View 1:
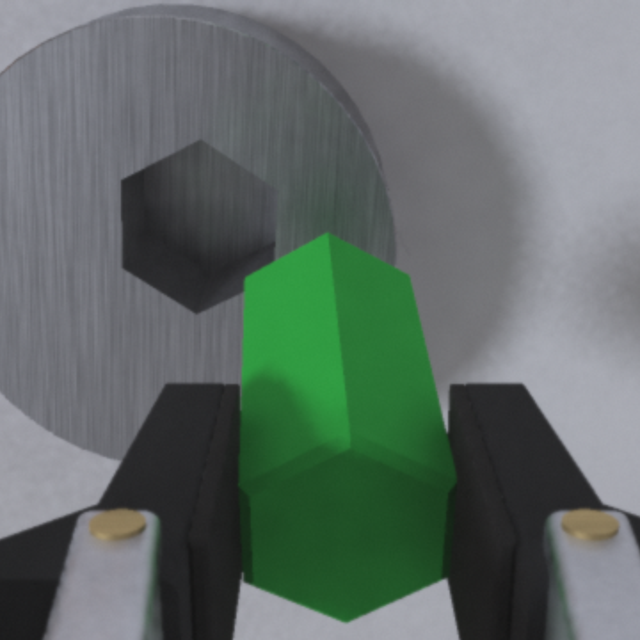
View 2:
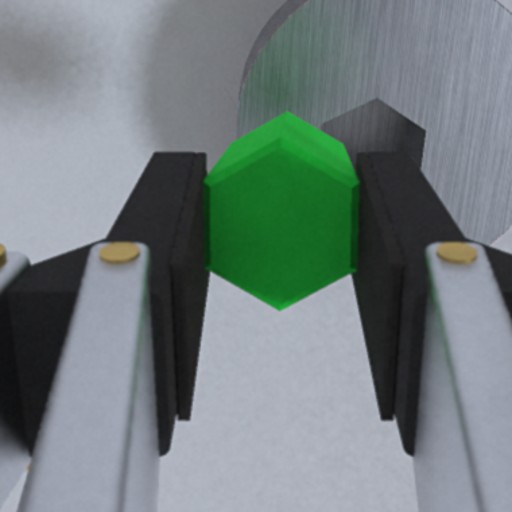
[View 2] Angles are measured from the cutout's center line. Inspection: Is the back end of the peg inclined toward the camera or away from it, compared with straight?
The back end is inclined 10° toward the camera.

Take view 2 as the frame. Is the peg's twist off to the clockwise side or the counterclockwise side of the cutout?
counterclockwise

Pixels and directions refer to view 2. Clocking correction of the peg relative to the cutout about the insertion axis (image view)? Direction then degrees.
CW 4 deg

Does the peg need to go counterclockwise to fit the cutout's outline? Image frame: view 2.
No

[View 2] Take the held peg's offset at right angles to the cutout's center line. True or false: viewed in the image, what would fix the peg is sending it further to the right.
True

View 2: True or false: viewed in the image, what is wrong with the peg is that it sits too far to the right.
False

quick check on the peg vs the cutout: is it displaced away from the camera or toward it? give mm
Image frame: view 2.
toward the camera, 10.7 mm

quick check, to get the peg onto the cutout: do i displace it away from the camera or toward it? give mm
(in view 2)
away from the camera, 10.7 mm
